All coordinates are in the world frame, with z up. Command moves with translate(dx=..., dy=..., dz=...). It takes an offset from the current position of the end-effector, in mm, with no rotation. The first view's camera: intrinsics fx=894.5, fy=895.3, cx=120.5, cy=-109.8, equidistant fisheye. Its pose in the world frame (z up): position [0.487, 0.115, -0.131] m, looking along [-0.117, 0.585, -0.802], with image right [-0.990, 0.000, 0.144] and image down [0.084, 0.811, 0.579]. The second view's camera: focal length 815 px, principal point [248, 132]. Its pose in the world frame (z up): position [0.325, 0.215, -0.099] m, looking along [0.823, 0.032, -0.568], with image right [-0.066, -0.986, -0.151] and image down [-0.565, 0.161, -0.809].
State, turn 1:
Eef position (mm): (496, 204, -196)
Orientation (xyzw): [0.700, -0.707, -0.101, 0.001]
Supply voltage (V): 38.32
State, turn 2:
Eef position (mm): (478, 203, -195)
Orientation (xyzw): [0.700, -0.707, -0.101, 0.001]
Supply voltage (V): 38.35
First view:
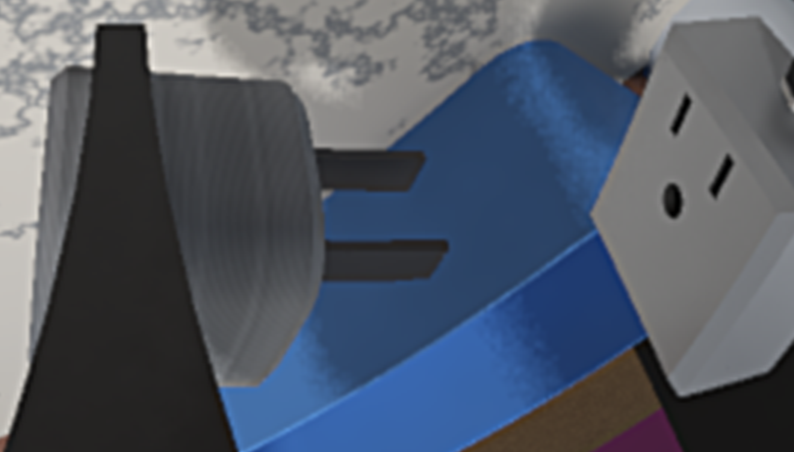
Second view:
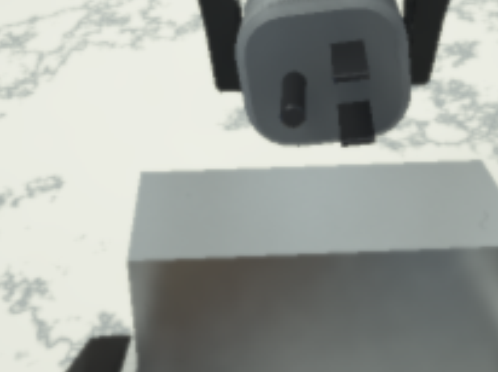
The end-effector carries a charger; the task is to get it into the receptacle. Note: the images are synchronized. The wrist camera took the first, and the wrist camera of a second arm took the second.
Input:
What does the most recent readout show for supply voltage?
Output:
38.35 V
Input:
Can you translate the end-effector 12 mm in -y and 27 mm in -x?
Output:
translate(dx=-27, dy=-12, dz=0)
